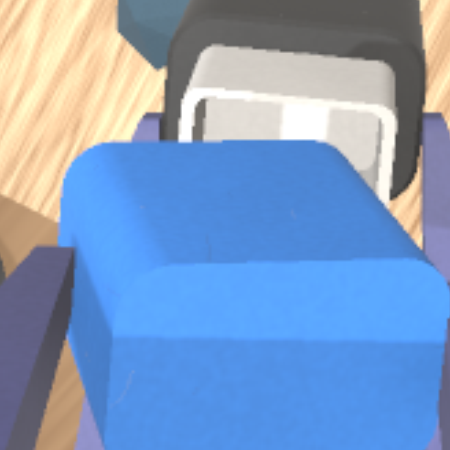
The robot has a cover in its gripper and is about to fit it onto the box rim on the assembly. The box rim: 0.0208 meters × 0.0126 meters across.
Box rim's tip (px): (284, 159)
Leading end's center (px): (205, 234)
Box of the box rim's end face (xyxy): [172, 85, 398, 232]
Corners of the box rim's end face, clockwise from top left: (183, 85), (398, 106), (385, 232), (172, 211)
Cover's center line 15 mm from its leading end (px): (248, 312)
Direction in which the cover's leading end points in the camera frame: [-0.27, -0.22, 0.94]
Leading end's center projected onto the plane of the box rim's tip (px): (225, 159)
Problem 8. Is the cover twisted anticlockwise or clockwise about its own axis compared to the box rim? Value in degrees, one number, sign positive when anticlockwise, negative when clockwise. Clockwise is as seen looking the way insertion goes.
0
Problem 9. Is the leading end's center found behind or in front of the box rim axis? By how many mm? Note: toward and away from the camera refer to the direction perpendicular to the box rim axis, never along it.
1.2 mm behind
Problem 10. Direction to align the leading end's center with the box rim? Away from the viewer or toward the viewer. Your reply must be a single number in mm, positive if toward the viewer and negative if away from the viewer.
1.2
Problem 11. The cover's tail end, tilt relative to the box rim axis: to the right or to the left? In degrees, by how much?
19° right
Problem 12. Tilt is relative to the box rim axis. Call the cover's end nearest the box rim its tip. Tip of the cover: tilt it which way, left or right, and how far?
19° to the right
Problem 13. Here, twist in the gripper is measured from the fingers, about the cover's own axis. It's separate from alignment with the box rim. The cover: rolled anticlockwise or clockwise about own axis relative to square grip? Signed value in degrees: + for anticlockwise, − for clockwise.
0
